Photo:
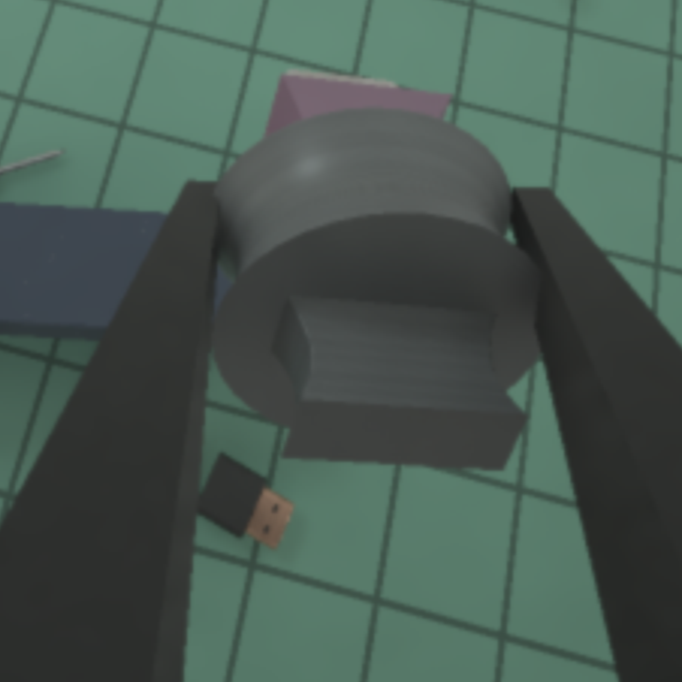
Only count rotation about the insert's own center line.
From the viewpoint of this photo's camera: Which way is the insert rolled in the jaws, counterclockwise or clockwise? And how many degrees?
clockwise, 12 degrees
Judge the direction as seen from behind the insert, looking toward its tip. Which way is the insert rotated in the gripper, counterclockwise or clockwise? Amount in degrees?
clockwise, 12 degrees
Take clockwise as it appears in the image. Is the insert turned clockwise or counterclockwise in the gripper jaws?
clockwise
